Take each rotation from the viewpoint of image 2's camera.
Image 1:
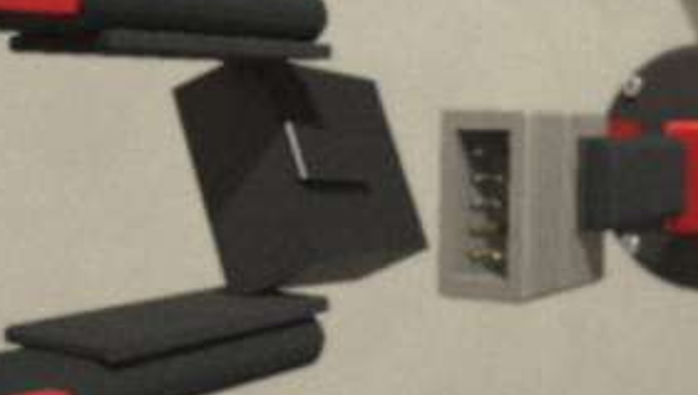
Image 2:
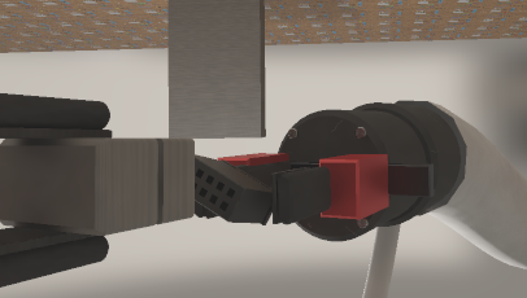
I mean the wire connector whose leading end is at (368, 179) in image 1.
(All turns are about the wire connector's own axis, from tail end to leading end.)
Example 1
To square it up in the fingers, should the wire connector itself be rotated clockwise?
no
